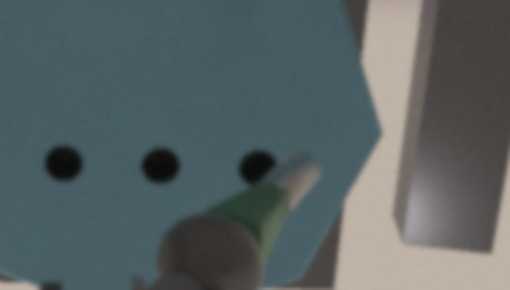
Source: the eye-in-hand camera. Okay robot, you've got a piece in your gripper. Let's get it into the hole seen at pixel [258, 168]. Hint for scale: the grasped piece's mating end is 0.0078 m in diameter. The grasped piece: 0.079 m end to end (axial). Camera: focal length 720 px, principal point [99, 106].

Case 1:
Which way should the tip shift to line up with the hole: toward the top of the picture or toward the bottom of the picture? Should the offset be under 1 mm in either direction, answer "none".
down
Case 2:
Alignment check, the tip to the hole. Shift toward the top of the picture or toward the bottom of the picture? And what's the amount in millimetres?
down, 5.3 mm
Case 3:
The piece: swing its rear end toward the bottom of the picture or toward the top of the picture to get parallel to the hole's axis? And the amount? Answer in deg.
up, 5 degrees
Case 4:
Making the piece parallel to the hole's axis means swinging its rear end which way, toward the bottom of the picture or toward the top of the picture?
up
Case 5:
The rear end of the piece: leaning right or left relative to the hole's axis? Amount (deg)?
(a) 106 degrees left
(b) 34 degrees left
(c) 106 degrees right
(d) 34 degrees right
b
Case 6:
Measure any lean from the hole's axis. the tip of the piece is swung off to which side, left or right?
right
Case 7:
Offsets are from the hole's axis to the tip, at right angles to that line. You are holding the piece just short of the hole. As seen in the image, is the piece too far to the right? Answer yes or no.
Yes
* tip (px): [302, 167]
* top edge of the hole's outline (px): [259, 150]
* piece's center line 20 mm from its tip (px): [264, 207]
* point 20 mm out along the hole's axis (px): [277, 203]
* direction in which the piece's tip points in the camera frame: [0.57, -0.31, 0.76]
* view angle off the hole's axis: 23 degrees
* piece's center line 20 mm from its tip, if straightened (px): [330, 206]
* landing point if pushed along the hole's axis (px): [287, 146]
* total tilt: 34 degrees
